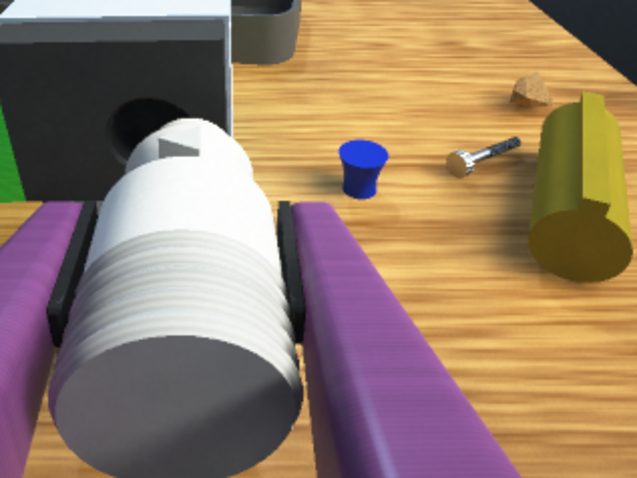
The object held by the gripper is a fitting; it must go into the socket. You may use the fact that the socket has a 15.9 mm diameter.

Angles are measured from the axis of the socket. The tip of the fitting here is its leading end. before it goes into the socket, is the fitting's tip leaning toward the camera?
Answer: no
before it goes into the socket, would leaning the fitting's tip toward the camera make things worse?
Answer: no
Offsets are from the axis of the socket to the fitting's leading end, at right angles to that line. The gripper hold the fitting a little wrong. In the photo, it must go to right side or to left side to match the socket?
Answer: Left side
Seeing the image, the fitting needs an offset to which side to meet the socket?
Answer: The left
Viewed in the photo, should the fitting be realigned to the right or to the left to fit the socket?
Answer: Left
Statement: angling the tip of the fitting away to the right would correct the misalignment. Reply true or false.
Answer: true
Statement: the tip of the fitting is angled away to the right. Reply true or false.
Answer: false
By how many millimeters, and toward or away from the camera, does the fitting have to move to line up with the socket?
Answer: 2.6 mm away from the camera.
